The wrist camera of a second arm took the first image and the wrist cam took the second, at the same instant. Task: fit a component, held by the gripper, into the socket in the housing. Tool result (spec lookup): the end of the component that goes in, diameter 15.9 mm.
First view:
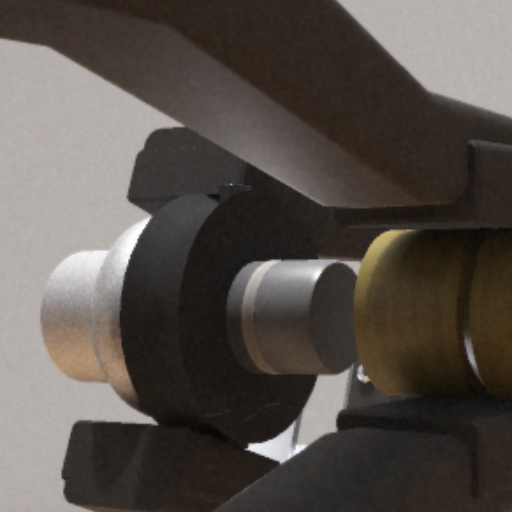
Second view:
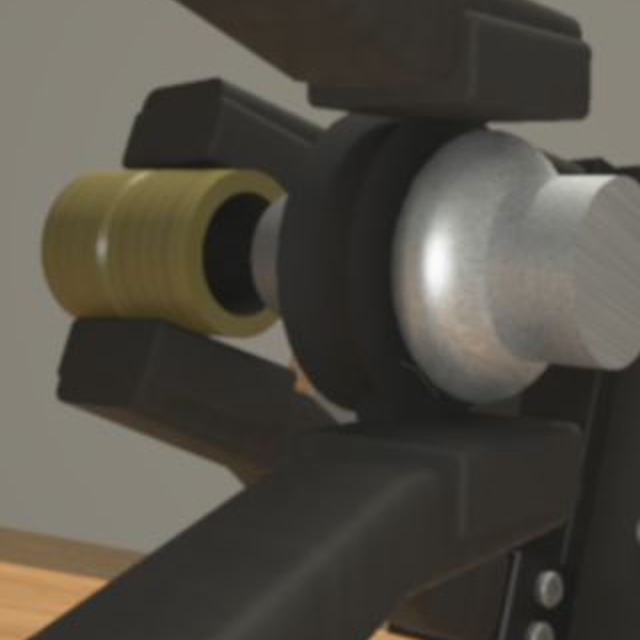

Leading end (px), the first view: (339,317)
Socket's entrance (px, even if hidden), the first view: (395,312)
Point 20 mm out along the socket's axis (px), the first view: (268,312)
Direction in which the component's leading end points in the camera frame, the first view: [0.91, 0.00, -0.42]
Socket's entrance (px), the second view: (246,254)
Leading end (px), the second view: (293,256)
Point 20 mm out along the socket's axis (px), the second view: (370,259)
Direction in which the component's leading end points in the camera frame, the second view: [-0.82, -0.03, 0.57]
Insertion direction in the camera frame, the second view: [-0.82, -0.03, 0.57]
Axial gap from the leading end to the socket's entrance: 10.0 mm
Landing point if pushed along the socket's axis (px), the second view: (233,253)
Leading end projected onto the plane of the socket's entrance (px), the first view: (403,317)

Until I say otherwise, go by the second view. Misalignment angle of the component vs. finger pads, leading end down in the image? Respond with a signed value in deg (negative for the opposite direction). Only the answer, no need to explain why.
0

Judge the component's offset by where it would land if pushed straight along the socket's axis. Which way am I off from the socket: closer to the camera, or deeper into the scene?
Closer to the camera.

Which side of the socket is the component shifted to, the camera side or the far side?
The camera side, 2.4 mm.

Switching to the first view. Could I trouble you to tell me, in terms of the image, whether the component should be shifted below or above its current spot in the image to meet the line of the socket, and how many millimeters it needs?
Above, 0.7 mm

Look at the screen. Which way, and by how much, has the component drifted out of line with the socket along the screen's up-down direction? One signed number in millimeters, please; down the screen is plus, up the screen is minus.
+0.7 mm
